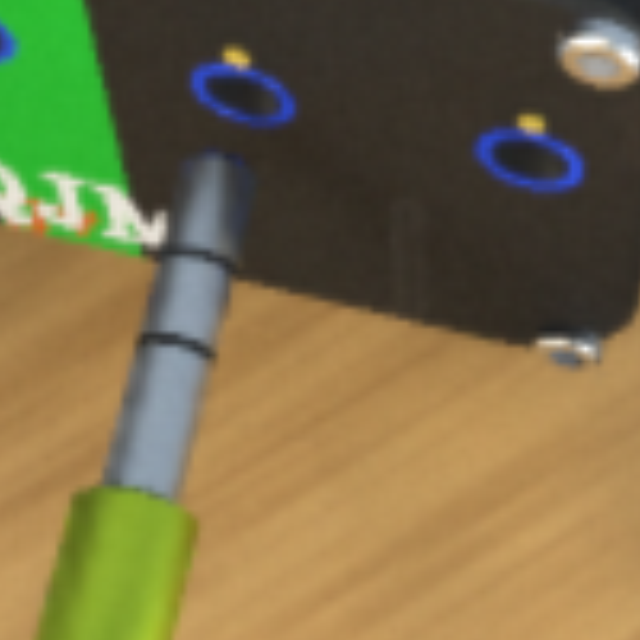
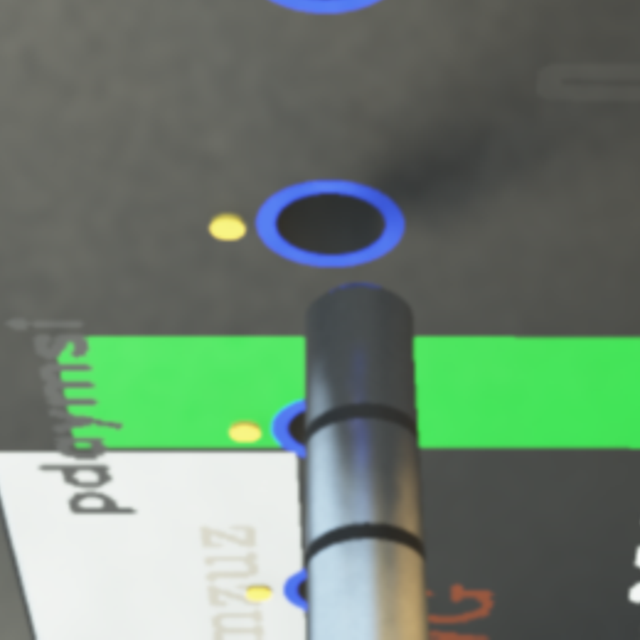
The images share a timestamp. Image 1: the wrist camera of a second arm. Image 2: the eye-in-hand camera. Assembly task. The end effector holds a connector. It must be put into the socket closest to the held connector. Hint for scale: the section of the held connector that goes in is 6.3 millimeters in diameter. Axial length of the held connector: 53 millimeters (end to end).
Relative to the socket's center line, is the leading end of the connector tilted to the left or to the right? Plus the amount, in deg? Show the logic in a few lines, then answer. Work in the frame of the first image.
Leading end at [222, 164]
30 mm back along its center line: [135, 512]
If it were straight, that would be at [103, 500]
The difference has a component of 34.1 px to the right
At about 13.29 px/mm, that's 34.1 / 13.29 = 2.6 mm
Its tail end leans asin(2.6 / 30) = 5° that way, so its leading end points to the left
=> 5 deg left

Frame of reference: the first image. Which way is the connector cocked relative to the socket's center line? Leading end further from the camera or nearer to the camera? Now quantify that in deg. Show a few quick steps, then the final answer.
If it were straight, the connector would be seen about 63° from end-on
It's seen about 64° from end-on
Its tail end leans 64 - 63 = 1° further from the camera, so its leading end points nearer to the camera
=> 1 deg nearer

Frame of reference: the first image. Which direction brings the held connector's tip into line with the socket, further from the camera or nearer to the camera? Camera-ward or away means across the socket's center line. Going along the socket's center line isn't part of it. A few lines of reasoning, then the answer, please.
The first image: leading end at [222, 164], socket at [243, 94]
The second image: leading end at [358, 306], socket at [330, 224]
Let g be the gap along the axis, d the offset away from the first image's camera, and s the offset to the right in the first image
s ≈ 0.3 mm
In the first image it looks 5.9 mm out along the axis: 0.88 g + 0.48 d = 5.9
In the second image it looks 1.7 mm across the axis (right is positive): 0.98 d + 0.21 s = 1.7
Solving: g = 5.8 mm, d = 1.7 mm
=> nearer
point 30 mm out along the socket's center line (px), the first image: [127, 423]
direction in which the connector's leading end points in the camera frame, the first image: [0.19, -0.87, 0.46]
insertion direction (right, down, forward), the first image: [0.26, -0.84, 0.48]
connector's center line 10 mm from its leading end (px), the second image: [362, 451]
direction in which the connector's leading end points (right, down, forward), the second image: [-0.05, -0.70, 0.72]
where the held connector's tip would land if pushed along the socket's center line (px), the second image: [359, 225]
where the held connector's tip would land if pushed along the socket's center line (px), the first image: [243, 105]

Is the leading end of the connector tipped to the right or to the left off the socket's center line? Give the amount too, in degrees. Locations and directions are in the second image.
2 deg left

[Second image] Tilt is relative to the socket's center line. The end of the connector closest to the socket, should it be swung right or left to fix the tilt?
It should be swung right.
